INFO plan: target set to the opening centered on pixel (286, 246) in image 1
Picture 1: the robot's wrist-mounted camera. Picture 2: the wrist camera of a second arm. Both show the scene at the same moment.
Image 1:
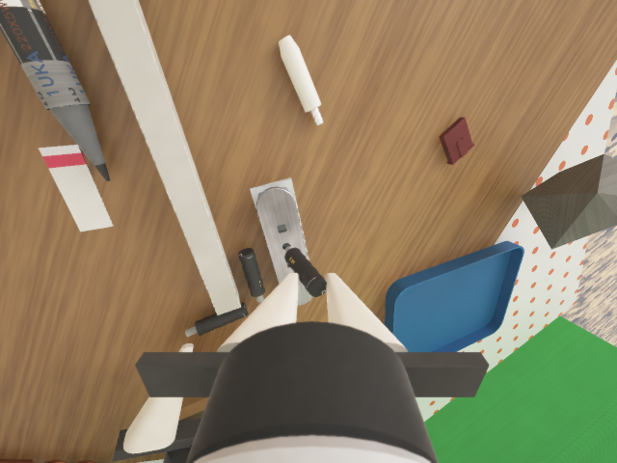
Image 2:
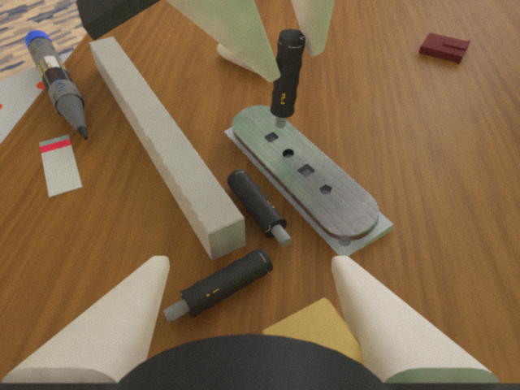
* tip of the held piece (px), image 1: [288, 249]
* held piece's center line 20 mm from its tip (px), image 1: [299, 264]
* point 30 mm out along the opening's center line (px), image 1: [291, 269]
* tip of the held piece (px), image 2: [280, 125]
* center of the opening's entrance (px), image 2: [288, 153]
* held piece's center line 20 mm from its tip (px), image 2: [284, 89]
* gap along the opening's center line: 15 mm
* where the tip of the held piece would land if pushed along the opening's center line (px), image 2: [283, 145]
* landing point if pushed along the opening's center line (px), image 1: [286, 239]
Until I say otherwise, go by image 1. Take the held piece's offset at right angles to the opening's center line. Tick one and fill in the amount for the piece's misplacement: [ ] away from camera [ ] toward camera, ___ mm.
Toward camera, 6 mm
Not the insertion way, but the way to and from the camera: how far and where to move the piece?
6 mm farther from the camera
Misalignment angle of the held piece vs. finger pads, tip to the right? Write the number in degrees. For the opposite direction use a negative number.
-25.0
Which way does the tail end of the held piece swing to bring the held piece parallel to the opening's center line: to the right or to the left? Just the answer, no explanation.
left
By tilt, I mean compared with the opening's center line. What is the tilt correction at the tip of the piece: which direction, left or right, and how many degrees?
Right, 14.2°
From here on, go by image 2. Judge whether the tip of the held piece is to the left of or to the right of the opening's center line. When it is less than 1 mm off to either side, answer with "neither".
left
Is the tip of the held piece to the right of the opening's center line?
no
